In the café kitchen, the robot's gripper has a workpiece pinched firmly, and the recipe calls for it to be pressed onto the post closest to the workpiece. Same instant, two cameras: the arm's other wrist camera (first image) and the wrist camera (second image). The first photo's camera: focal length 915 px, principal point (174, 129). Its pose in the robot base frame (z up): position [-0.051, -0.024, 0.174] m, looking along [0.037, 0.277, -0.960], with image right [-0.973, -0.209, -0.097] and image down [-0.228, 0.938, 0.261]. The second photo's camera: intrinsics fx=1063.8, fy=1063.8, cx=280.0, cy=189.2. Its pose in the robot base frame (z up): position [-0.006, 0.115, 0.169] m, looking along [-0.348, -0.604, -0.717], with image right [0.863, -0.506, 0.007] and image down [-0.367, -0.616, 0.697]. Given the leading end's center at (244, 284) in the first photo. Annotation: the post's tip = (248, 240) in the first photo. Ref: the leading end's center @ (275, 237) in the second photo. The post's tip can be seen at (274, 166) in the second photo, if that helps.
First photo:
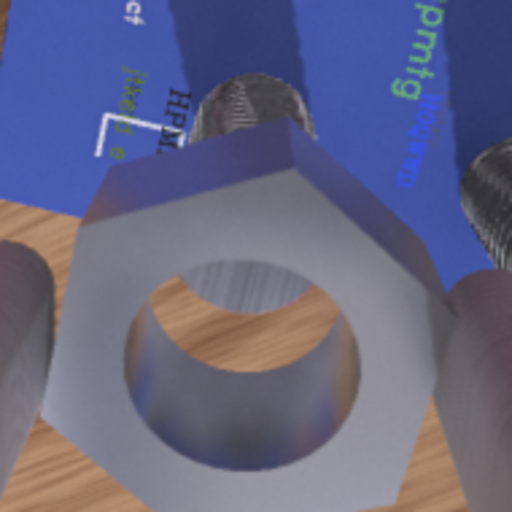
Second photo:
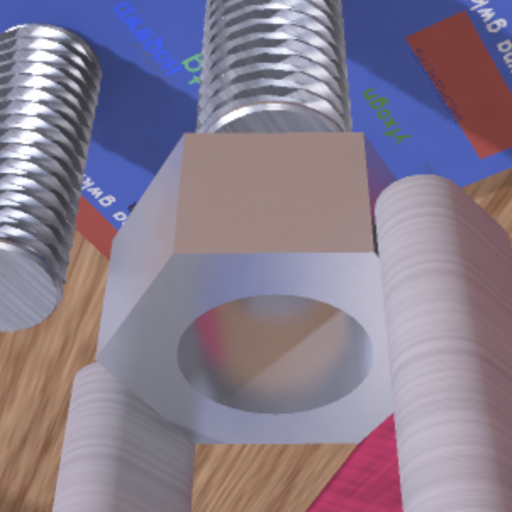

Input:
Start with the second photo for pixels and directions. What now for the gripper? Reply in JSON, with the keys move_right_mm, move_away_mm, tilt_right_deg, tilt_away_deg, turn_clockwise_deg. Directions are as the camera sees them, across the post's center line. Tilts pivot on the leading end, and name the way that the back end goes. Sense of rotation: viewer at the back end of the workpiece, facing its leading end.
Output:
{"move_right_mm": -0.1, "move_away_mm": 0.1, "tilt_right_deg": 0, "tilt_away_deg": 0, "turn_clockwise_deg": 0}
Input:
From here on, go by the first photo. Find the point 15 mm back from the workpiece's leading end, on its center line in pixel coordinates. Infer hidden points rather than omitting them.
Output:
(241, 343)
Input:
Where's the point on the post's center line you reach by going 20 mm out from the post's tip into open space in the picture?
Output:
(244, 305)
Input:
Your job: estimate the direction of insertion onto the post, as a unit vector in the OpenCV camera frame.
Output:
[0.10, -0.26, 0.96]
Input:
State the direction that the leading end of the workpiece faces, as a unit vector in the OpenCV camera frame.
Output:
[0.09, -0.26, 0.96]
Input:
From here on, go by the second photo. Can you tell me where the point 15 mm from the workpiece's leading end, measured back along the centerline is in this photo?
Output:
(275, 323)
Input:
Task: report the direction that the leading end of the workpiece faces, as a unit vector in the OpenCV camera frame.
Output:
[0.00, -0.70, 0.72]
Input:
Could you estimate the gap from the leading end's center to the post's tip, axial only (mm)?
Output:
14
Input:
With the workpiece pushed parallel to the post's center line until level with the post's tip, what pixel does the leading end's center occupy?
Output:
(274, 166)
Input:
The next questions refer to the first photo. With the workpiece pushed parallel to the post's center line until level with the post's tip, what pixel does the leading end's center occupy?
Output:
(247, 240)
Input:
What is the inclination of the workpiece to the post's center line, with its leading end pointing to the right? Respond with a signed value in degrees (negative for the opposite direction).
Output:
0
